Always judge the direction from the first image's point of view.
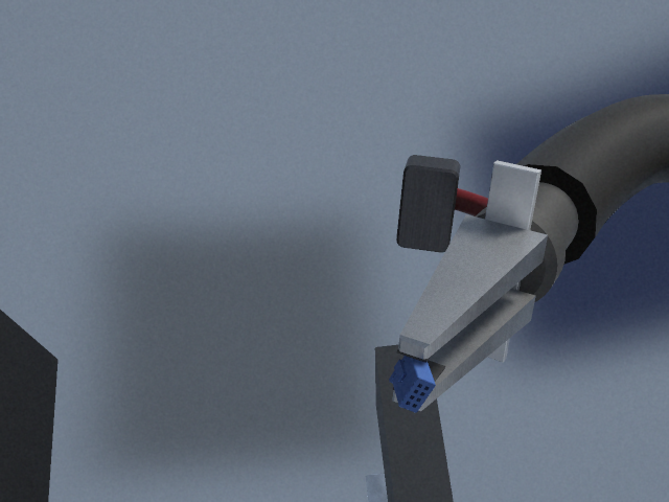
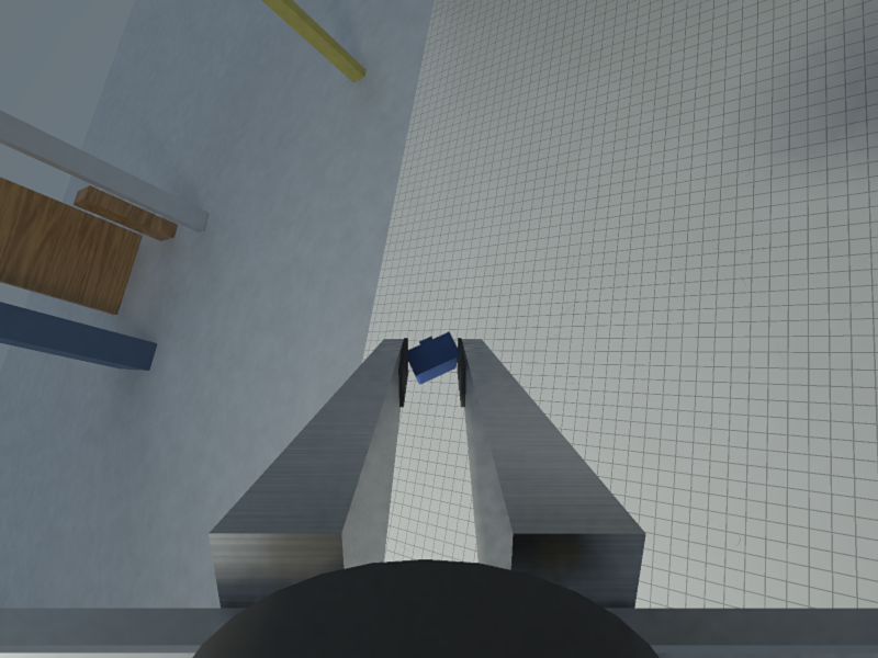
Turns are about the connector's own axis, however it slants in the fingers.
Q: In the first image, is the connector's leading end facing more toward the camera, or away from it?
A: Toward

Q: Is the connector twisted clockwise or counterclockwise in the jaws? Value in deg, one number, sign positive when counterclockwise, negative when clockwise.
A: -25

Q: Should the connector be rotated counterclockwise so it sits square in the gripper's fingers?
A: Yes
